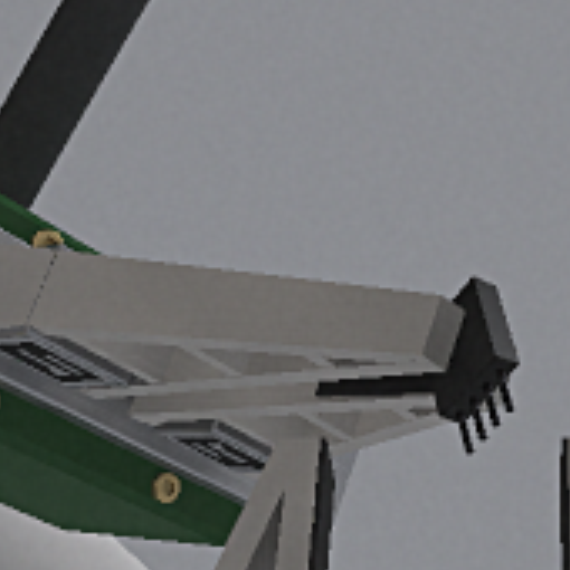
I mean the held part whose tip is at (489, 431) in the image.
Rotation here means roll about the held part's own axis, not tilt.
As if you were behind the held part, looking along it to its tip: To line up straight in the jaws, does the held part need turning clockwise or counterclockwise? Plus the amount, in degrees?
12° counterclockwise
